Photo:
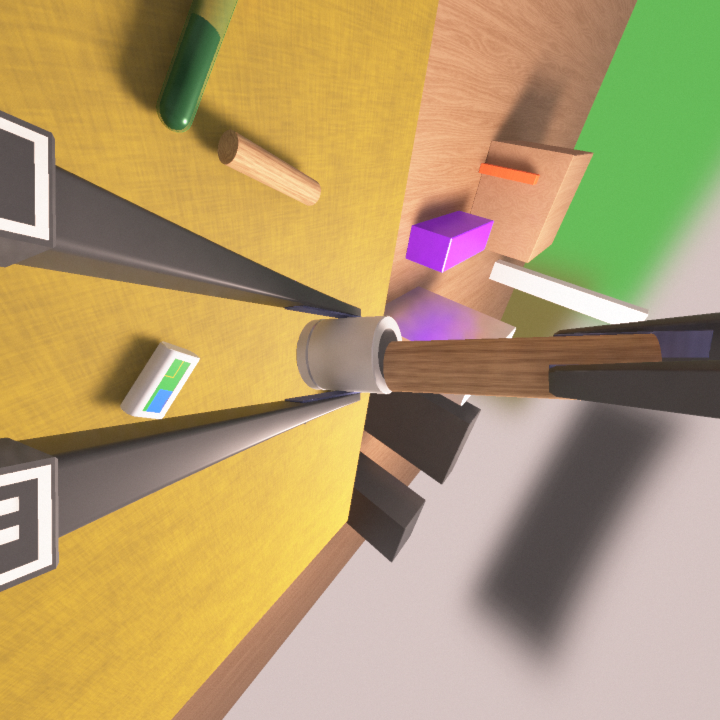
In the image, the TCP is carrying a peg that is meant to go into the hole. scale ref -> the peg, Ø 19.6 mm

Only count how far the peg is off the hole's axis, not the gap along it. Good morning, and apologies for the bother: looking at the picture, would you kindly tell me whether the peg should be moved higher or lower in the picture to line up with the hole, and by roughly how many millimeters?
Higher, by 4.5 mm
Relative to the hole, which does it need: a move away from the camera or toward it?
toward
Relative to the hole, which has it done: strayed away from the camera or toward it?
away
